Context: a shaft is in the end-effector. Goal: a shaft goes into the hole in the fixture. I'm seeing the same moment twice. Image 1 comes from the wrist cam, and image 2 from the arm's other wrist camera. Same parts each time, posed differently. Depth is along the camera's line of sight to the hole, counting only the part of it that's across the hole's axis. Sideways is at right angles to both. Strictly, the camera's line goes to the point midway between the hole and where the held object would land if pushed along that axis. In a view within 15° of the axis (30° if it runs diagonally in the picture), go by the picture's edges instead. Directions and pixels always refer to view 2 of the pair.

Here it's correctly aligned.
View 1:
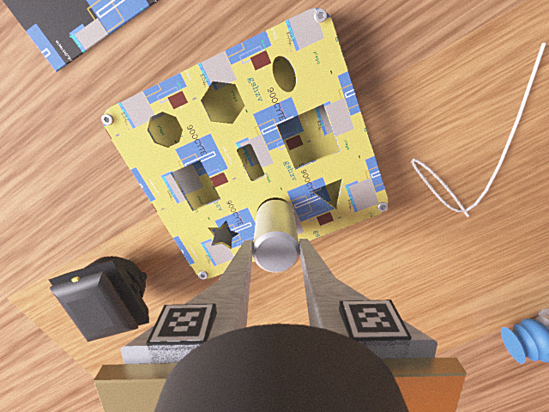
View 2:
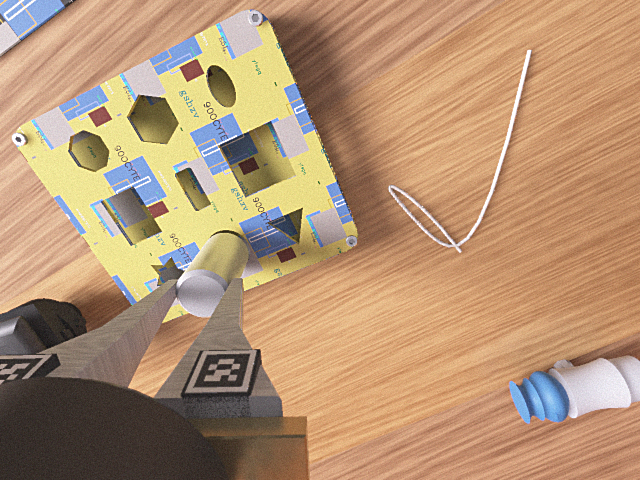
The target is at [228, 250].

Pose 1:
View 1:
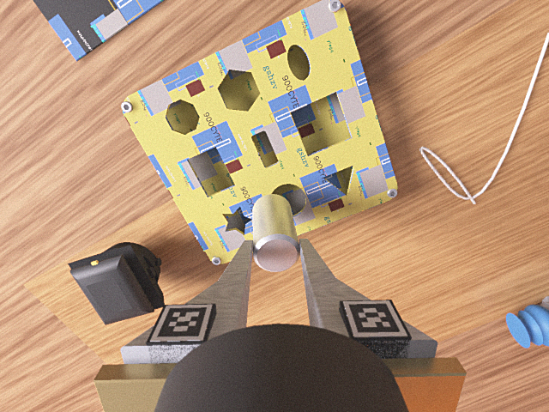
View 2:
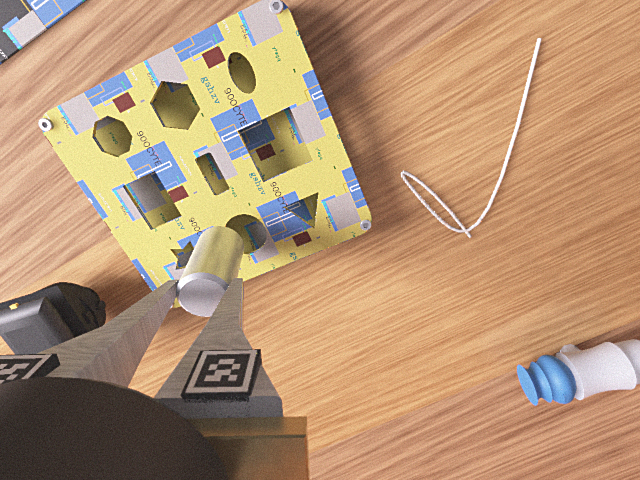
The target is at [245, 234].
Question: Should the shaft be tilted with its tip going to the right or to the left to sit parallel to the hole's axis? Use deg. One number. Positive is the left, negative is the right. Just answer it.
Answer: -7
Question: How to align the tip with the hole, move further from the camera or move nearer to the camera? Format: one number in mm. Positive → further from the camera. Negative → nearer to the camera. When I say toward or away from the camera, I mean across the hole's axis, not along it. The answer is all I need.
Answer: -7.4
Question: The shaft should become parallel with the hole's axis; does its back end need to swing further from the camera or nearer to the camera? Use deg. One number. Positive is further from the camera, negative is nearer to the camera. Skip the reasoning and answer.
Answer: -4
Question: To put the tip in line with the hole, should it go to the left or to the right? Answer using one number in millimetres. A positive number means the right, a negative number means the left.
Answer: 9.0
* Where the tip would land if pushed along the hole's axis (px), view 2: [226, 236]

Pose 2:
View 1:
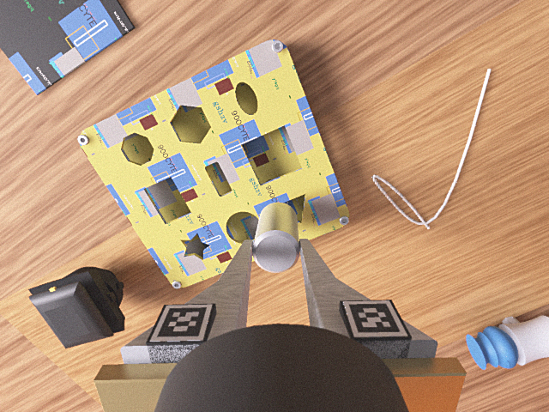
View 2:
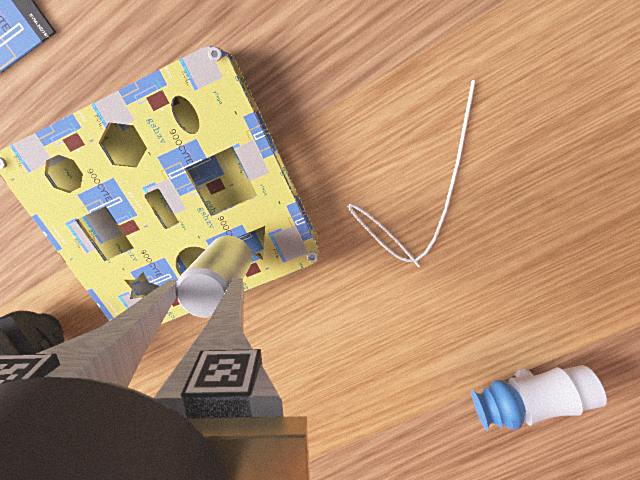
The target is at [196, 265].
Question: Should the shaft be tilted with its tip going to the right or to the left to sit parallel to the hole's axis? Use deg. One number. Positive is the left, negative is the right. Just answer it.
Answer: 3
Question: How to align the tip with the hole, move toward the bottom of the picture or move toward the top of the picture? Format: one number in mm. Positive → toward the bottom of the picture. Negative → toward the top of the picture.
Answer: 11.8
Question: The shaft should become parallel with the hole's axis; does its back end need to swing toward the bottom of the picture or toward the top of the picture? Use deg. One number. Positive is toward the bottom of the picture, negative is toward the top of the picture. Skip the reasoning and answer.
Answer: 2
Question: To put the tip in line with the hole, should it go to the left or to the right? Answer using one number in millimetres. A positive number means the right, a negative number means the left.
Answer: -25.1
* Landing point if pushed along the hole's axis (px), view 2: [234, 248]

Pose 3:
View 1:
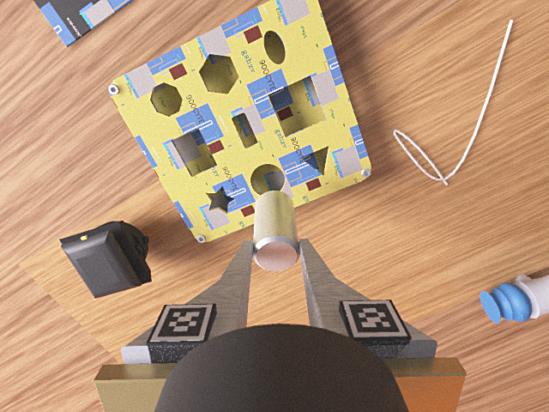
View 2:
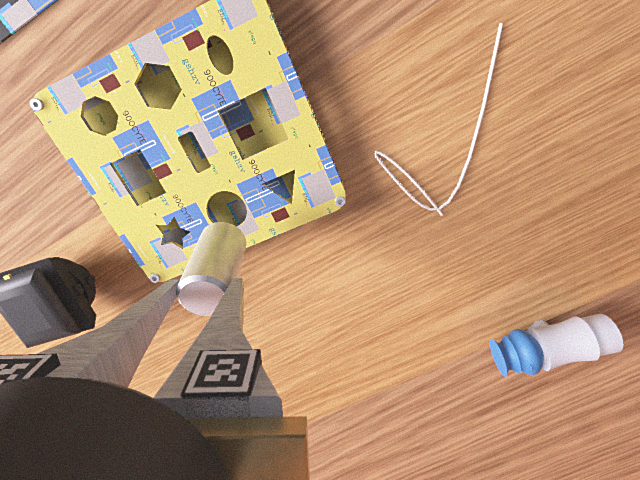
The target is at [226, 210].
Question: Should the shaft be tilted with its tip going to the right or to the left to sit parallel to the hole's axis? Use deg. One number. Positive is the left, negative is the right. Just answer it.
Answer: -1
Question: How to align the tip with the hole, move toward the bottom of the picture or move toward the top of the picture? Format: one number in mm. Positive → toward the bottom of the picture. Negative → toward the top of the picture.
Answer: -8.0
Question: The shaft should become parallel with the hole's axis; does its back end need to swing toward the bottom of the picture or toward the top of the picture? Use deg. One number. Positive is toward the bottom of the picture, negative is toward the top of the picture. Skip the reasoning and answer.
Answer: -12
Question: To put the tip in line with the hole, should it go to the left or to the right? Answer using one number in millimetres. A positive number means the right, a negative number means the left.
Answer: -4.8
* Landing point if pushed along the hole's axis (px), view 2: [235, 222]

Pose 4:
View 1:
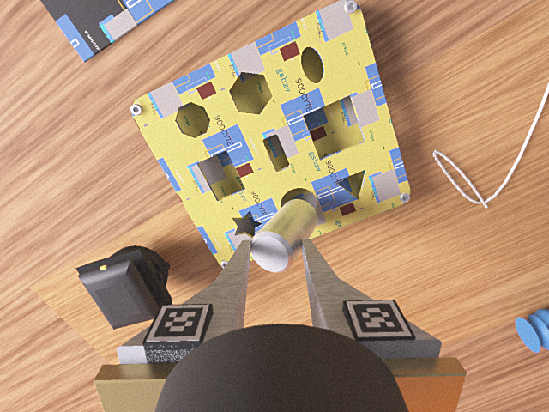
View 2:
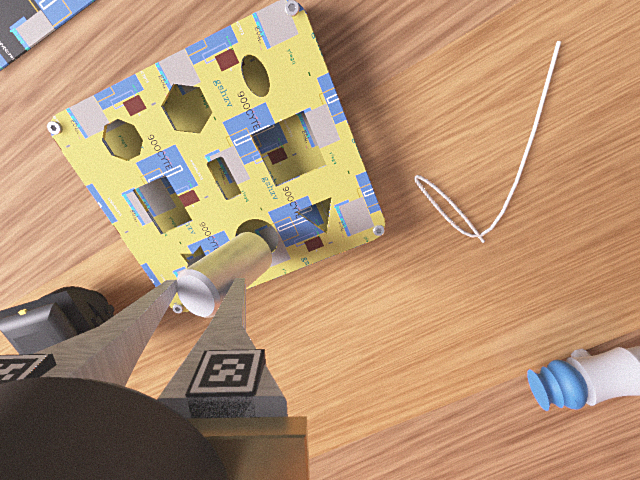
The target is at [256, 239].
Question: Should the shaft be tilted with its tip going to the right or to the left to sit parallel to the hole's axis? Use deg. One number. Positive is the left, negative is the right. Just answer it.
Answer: 21
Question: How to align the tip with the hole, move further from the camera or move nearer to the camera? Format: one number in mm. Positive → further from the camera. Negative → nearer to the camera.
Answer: -2.7
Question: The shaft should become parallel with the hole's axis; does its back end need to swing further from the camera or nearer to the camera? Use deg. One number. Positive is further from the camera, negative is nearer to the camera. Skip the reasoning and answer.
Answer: -12
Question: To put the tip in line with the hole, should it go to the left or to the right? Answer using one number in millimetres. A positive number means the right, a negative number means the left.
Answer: -1.4
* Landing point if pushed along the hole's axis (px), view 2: [257, 243]
